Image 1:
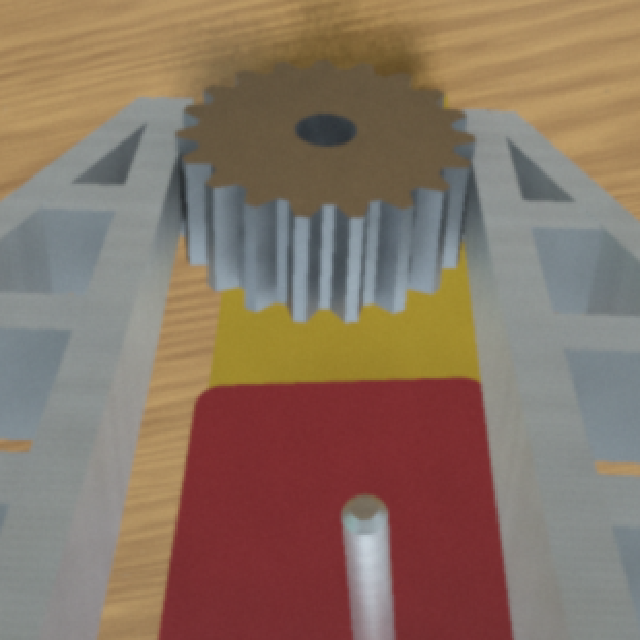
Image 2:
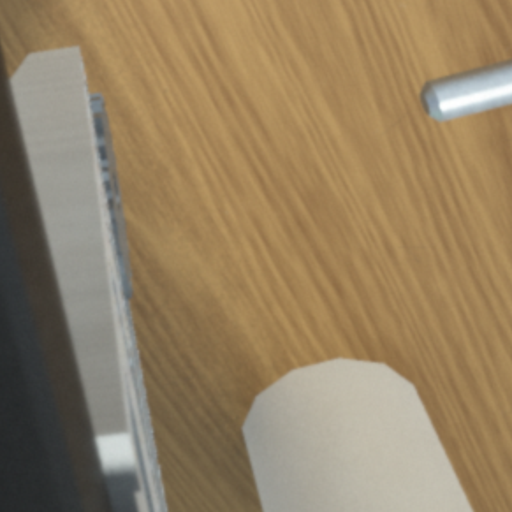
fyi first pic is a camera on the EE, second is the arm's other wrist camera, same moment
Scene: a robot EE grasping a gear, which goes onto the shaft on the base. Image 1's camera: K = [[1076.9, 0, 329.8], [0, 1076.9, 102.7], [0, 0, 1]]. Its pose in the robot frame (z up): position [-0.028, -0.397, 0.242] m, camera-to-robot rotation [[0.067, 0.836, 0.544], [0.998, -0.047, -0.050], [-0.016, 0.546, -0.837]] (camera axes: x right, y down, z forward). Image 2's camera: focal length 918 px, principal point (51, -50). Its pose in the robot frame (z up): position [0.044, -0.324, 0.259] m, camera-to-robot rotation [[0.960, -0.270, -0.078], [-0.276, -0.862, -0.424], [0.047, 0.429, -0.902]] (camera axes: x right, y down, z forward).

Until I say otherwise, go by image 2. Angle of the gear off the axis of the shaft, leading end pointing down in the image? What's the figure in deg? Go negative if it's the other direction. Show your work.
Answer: Leading end at (116, 192)
10 mm back along its center line: (40, 203)
If it were straight, that would be at (41, 211)
The difference has a component of 8.7 px up in the image
At about 8.01 px/mm, that's 8.7 / 8.01 = 1.1 mm
Its tail end leans asin(1.1 / 10) = 6° that way, so its leading end points down in the image
Answer: +6

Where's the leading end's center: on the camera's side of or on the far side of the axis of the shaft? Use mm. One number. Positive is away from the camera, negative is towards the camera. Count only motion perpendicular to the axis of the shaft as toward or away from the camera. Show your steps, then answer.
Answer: Image 2: leading end at (116, 192), shaft at (424, 103)
Image 1: leading end at (322, 227), shaft at (364, 508)
Let g be the gap along the axis, d the offset away from image 2's camera, and s the offset downward in image 2
s ≈ 1.1 mm
In image 2 it looks 39.0 mm out along the axis: 0.97 g + 0.25 d = 39.0
In image 1 it looks -1.8 mm across the axis (right is positive): -0.6 d - 0.8 s = -1.8
Solving: g = 39.8 mm, d = 1.5 mm
Answer: +1.5

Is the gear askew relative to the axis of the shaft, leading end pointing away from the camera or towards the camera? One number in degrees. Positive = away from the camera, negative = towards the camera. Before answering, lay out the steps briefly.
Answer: If it were straight, the gear would be seen about 94° from end-on
It's seen about 93° from end-on
Its tail end leans 94 - 93 = 1° towards the camera, so its leading end points away from the camera
Answer: +1
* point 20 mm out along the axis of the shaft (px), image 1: (354, 382)
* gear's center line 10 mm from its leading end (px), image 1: (326, 134)
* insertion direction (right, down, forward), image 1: [0.07, 0.84, 0.54]
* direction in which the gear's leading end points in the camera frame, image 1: [-0.03, 0.86, 0.51]
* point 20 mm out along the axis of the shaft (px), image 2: (266, 144)
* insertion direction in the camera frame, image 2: [0.96, -0.27, -0.08]
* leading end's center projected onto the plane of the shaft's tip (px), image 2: (424, 112)
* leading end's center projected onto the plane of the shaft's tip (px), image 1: (347, 505)

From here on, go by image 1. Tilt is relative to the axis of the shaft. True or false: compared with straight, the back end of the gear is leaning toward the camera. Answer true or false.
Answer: false

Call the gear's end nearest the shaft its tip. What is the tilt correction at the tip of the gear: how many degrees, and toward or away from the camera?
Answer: 2° away from the camera
